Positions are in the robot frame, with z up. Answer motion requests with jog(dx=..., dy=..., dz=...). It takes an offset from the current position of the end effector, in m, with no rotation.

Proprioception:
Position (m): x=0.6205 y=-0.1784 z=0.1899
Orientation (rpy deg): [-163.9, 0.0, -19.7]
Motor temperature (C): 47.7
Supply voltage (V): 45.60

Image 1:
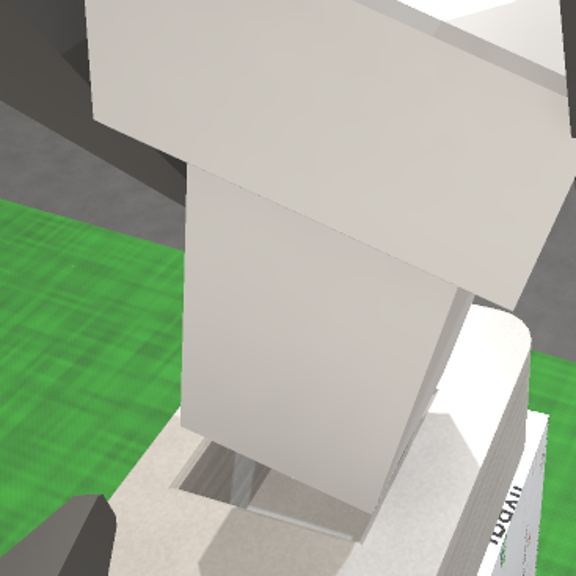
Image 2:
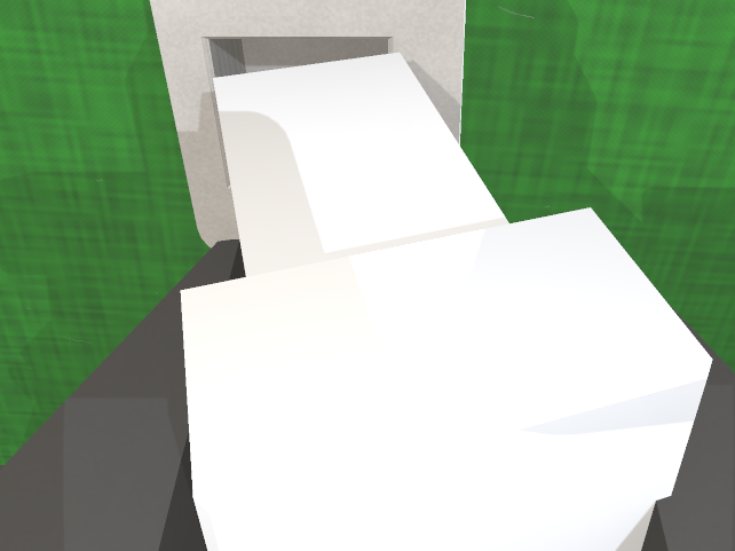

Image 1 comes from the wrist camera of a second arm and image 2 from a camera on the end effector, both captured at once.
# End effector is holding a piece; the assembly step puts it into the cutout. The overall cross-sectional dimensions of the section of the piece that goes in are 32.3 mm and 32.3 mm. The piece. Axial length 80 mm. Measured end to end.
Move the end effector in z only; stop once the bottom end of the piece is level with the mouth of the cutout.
jog(dx=0.0000, dy=0.0000, dz=-0.0103)
